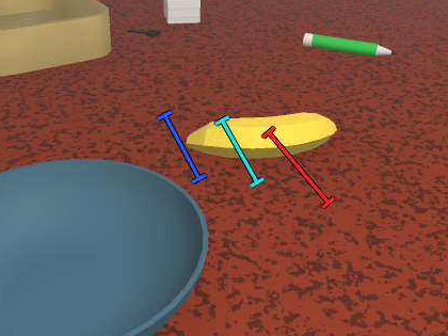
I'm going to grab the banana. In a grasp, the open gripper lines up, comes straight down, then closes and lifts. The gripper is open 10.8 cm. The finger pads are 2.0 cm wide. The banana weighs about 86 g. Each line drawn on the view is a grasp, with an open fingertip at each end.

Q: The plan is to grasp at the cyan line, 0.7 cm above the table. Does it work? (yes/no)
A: yes
